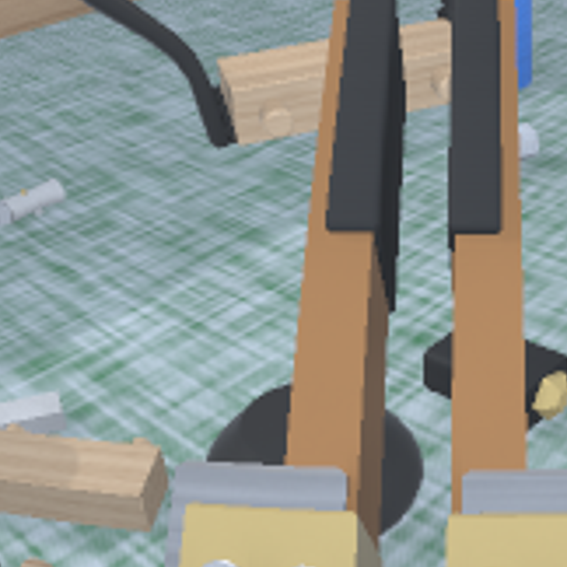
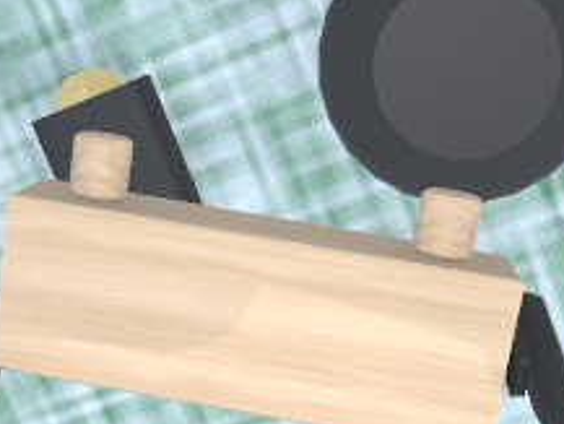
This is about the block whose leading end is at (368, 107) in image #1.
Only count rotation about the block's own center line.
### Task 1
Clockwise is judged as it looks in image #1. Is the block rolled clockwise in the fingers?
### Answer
yes
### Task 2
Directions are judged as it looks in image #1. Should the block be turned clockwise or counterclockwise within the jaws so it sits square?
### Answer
counterclockwise
